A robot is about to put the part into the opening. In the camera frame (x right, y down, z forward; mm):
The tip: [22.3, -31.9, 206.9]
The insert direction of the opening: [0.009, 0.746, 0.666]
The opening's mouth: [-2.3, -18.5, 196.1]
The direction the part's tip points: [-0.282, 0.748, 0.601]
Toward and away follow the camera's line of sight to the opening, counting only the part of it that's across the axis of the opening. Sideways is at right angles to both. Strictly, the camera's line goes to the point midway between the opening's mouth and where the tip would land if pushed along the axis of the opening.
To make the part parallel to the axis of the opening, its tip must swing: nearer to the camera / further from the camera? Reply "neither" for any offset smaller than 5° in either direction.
neither

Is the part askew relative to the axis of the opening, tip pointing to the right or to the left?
Left

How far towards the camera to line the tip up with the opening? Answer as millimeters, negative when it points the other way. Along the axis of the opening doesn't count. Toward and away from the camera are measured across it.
18

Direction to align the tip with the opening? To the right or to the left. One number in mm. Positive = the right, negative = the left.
-24
